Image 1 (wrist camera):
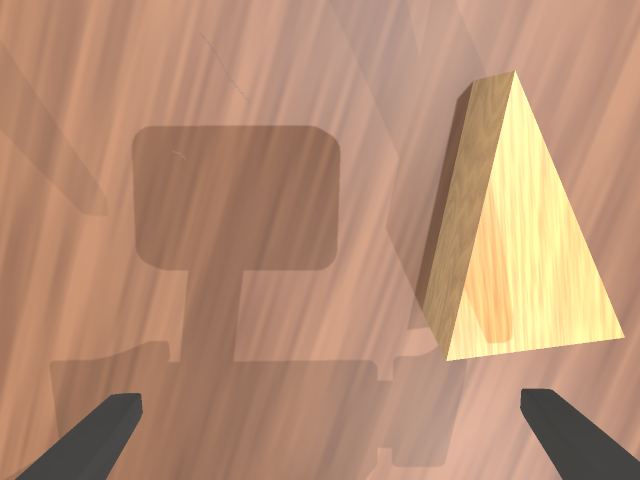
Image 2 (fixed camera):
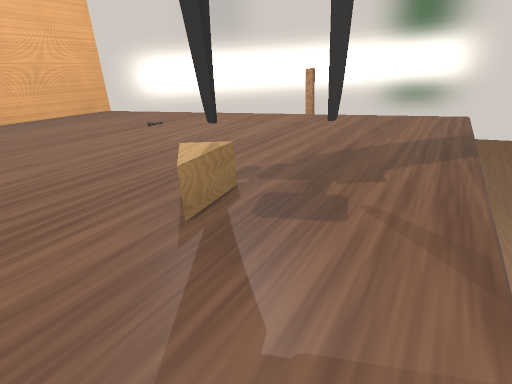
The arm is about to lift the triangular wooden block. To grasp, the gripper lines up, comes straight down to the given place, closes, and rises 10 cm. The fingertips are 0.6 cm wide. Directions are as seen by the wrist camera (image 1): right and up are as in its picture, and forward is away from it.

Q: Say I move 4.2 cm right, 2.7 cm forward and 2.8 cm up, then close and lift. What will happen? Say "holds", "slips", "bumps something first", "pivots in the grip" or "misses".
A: holds

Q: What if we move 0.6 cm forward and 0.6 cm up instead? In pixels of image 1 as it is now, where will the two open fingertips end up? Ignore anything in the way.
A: (150, 368) and (510, 364)

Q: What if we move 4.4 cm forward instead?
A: (190, 359) and (466, 356)
